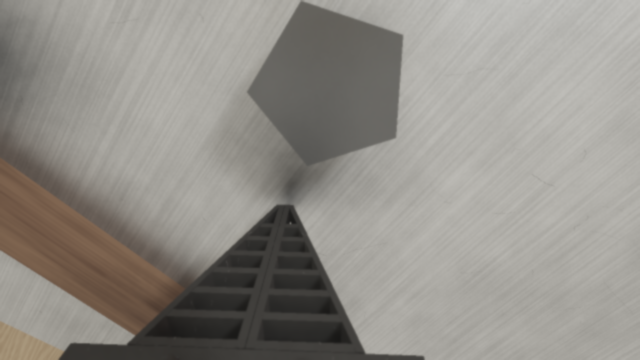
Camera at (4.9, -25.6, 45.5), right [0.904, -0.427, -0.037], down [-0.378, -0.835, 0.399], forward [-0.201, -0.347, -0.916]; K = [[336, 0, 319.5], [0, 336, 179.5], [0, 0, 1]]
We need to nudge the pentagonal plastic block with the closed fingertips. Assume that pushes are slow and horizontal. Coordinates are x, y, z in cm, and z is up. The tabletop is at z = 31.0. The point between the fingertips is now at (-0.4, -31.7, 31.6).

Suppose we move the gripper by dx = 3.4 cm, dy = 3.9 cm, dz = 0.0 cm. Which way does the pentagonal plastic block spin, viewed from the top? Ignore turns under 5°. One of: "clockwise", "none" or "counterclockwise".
none

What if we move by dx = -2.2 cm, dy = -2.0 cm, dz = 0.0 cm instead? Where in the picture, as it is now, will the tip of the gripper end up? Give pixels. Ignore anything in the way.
(264, 258)

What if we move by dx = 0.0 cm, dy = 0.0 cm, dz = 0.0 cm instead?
(285, 211)

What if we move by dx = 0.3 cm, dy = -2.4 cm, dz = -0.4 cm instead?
(313, 243)

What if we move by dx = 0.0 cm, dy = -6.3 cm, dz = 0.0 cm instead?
(339, 304)
